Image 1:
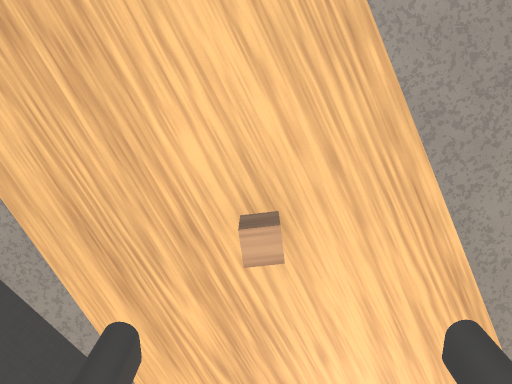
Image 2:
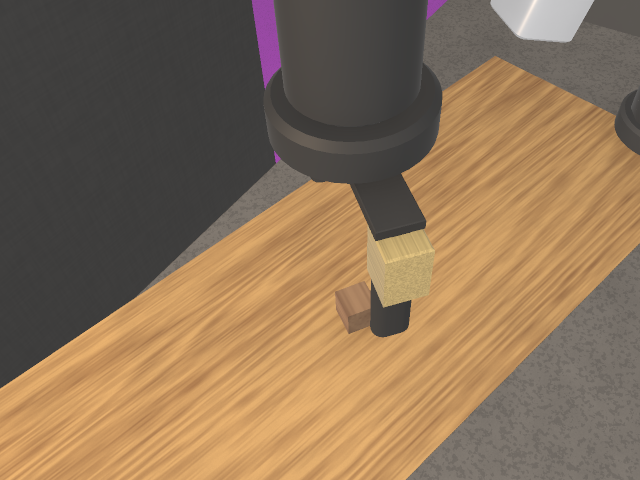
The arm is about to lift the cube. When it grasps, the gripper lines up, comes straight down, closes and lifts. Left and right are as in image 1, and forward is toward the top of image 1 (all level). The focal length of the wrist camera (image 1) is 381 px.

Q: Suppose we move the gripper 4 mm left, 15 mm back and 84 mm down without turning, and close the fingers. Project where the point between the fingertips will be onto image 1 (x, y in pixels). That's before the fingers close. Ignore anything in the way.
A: (272, 270)

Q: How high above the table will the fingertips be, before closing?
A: 14 mm

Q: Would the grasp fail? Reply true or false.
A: true

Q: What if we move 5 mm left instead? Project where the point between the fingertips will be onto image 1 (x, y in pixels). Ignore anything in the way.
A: (278, 344)

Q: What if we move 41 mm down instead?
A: (284, 285)

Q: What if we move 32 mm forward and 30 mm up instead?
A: (302, 317)

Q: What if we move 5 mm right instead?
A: (304, 344)

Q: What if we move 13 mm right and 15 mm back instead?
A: (325, 379)

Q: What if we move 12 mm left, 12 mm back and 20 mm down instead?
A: (258, 336)

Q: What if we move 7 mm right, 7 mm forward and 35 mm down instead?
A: (301, 278)
